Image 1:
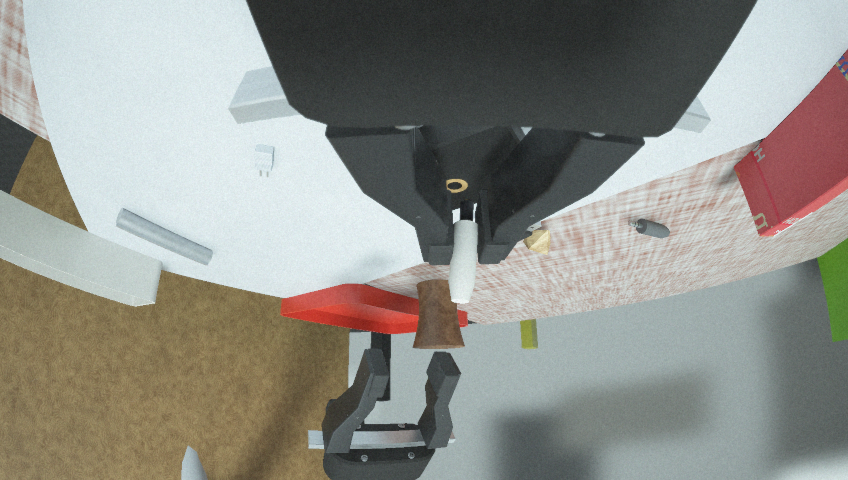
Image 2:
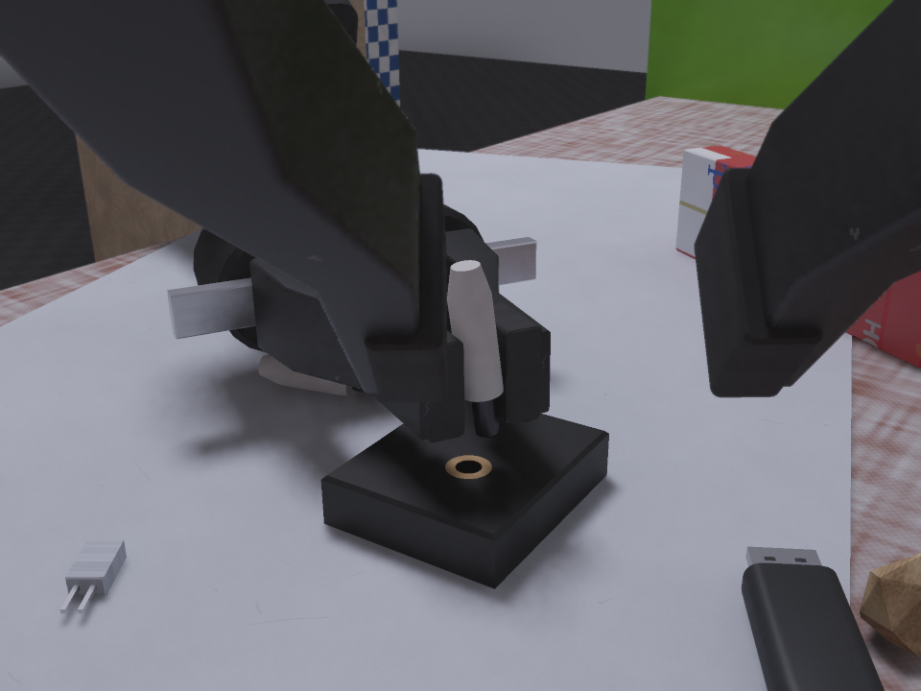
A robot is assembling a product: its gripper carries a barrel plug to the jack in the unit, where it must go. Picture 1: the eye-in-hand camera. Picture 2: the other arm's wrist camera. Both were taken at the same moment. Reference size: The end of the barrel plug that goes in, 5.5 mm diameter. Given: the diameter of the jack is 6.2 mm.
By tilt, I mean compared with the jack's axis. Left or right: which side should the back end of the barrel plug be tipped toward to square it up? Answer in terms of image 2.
Right

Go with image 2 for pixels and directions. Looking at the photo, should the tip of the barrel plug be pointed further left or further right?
It should be pointed further left.

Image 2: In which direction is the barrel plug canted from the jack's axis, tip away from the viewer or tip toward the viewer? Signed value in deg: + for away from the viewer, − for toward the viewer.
2

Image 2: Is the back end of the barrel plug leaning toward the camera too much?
Yes

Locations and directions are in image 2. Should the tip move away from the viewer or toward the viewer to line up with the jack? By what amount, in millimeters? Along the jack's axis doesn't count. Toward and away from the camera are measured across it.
2.0 mm toward
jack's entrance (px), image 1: (454, 185)
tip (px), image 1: (467, 201)
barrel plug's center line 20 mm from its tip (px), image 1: (464, 246)
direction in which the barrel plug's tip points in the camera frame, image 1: [0.11, -0.92, 0.38]
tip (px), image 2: (487, 433)
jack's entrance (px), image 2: (468, 467)
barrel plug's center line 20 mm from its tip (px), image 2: (477, 355)
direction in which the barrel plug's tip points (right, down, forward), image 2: [0.13, 0.90, 0.42]
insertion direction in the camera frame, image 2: [0.01, 0.92, 0.39]
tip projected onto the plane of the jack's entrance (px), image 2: (487, 462)
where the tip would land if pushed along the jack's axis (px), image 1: (466, 185)

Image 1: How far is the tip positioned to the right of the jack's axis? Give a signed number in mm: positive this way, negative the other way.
4.7
